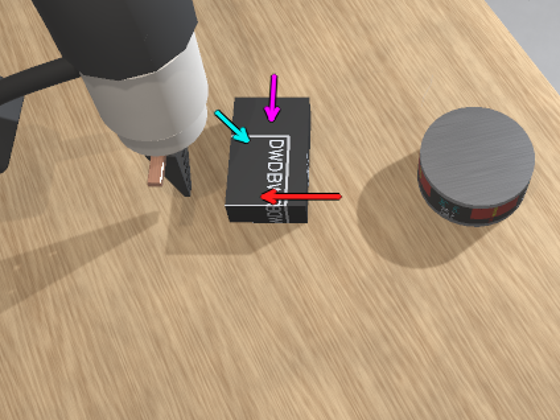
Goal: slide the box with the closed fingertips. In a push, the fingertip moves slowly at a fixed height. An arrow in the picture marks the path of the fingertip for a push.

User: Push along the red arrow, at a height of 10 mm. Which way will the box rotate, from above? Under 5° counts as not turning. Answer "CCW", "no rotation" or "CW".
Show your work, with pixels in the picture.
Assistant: The push goes from [338, 196] to [263, 196].
In the picture, it goes mostly left.
The center of mass is at [270, 158].
The push's line passes below the center of mass.
Pushing left, below the center of mass, turns it clockwise.
Answer: CW
